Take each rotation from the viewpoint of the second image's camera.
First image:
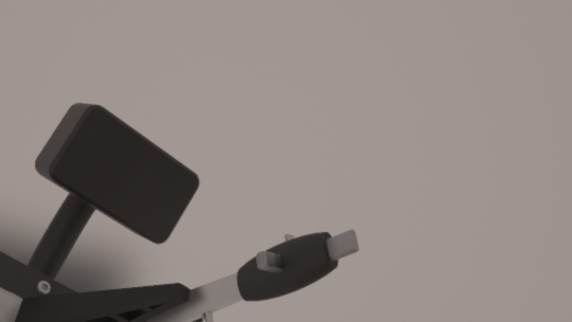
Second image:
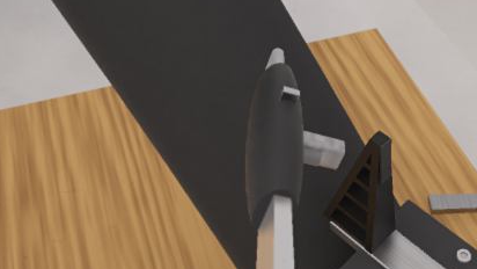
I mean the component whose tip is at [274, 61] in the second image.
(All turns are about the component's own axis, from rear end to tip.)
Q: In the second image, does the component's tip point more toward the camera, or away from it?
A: Away
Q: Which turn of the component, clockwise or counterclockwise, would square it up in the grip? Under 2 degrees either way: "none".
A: Counterclockwise
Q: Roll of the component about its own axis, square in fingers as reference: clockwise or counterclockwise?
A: Clockwise
